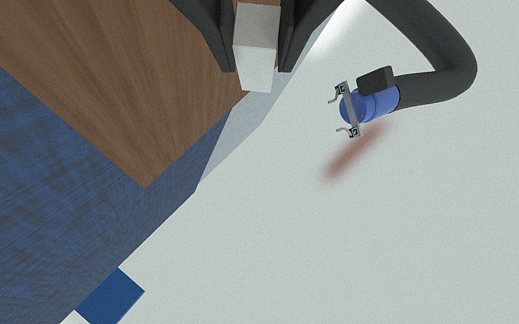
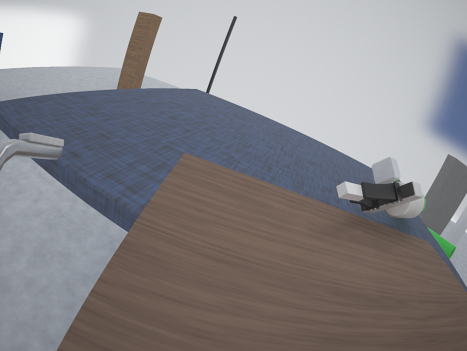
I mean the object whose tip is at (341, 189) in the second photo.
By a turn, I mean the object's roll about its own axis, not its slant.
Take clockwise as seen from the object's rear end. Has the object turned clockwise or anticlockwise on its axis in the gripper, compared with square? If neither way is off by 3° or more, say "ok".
Clockwise

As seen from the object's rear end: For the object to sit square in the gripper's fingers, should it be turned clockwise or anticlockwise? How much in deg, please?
Anticlockwise, 6°

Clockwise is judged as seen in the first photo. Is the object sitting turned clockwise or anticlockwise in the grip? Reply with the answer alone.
Clockwise
